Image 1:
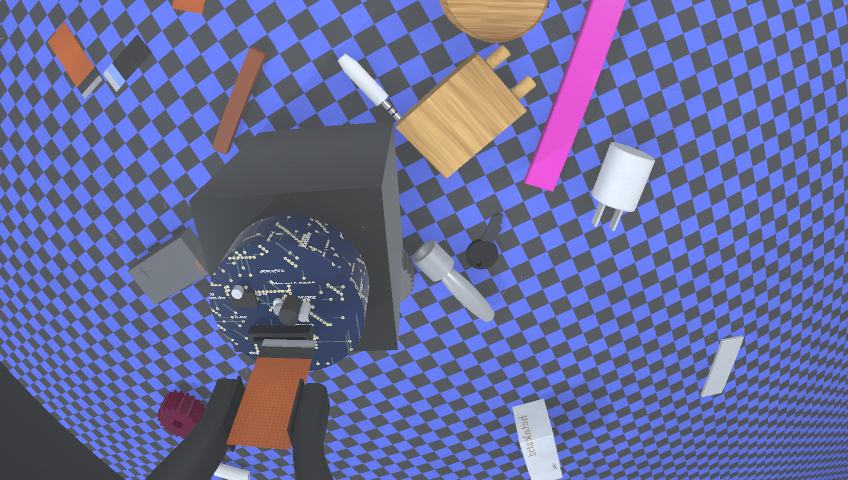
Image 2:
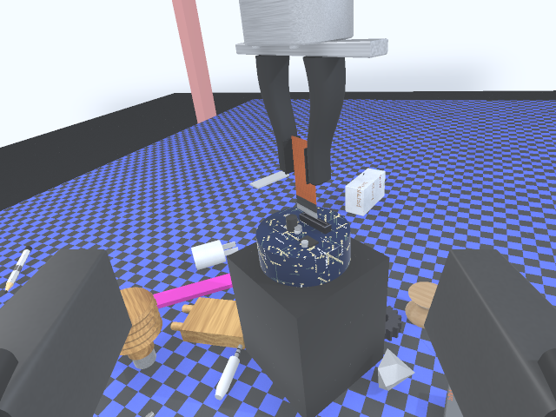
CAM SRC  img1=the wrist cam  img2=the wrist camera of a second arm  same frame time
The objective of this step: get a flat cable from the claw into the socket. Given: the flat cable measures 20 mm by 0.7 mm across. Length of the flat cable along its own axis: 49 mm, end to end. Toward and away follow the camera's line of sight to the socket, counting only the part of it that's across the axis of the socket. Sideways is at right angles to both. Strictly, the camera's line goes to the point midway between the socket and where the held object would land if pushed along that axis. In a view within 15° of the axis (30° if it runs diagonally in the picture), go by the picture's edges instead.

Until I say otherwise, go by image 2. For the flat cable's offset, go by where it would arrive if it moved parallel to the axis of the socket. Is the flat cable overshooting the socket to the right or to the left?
left

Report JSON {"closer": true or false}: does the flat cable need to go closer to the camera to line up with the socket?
{"closer": true}

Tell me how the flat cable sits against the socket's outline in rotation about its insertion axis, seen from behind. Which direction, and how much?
Clockwise, 2.3 degrees

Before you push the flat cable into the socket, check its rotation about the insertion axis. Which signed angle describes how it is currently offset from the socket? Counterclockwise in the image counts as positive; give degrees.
-2.3°
